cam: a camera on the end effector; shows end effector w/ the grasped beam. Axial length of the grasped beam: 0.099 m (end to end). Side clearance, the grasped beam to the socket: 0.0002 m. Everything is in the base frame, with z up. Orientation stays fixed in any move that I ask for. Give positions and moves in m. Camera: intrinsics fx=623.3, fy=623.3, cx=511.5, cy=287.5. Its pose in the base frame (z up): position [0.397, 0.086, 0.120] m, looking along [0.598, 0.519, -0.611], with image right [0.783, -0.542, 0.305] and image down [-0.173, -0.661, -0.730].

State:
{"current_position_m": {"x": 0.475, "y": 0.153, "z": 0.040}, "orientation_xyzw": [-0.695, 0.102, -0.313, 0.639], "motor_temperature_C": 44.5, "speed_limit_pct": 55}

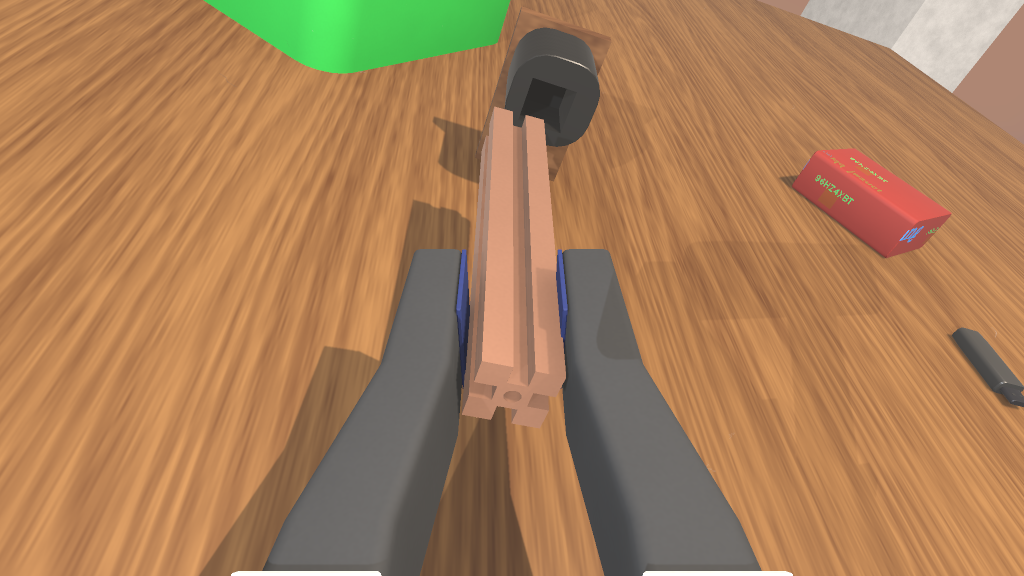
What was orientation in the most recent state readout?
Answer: [-0.695, 0.102, -0.313, 0.639]
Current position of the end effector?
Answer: {"x": 0.475, "y": 0.153, "z": 0.040}
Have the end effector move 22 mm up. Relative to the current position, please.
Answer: {"x": 0.000, "y": 0.000, "z": 0.022}
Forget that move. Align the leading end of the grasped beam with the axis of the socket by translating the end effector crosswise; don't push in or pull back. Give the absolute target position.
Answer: {"x": 0.484, "y": 0.146, "z": 0.041}
